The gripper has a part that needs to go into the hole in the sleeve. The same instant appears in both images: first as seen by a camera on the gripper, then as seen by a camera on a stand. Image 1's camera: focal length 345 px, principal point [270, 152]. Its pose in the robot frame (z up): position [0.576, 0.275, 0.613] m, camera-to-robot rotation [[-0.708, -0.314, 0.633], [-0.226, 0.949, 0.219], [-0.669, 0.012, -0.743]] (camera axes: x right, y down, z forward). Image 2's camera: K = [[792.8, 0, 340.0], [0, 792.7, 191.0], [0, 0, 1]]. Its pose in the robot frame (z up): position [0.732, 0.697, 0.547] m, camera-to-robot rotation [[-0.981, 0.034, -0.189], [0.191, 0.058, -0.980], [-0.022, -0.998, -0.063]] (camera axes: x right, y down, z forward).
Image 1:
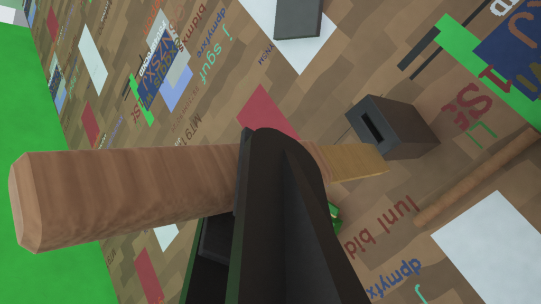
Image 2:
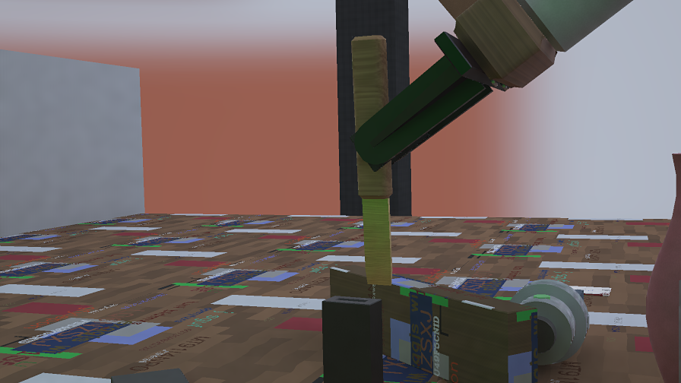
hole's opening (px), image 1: [370, 127]
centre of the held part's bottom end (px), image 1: [381, 157]
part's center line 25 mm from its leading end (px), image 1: [349, 161]
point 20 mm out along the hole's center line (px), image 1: [349, 125]
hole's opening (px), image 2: [351, 300]
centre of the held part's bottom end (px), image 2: [379, 284]
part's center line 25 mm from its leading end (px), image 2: [377, 237]
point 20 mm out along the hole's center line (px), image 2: [350, 262]
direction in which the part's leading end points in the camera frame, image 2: [0.05, 0.99, 0.12]
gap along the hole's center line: 0.93 cm
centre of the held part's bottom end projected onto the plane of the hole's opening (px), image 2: [379, 302]
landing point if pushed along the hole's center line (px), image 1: [390, 156]
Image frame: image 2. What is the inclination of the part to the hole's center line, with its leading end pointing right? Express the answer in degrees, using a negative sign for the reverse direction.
1
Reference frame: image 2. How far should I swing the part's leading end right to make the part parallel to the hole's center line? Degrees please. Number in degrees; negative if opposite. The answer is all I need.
-1
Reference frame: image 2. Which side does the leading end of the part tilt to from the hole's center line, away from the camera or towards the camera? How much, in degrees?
3° away
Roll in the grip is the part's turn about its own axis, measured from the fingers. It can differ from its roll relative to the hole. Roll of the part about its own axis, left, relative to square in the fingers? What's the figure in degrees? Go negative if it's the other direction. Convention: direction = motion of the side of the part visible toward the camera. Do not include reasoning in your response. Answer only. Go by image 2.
6
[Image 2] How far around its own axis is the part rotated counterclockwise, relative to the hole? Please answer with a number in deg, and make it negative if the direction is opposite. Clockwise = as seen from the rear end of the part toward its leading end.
1
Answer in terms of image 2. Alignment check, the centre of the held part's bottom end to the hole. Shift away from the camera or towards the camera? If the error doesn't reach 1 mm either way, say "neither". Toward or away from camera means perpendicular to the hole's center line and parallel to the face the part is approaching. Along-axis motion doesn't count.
away
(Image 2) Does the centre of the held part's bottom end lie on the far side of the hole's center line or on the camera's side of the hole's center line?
camera's side
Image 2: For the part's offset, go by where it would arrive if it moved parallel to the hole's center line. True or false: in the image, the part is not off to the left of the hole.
True
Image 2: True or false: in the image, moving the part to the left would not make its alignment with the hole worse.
True
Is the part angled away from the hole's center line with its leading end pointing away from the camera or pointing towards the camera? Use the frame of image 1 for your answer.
towards
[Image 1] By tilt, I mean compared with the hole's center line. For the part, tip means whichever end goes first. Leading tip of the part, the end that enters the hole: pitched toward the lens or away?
Toward the lens
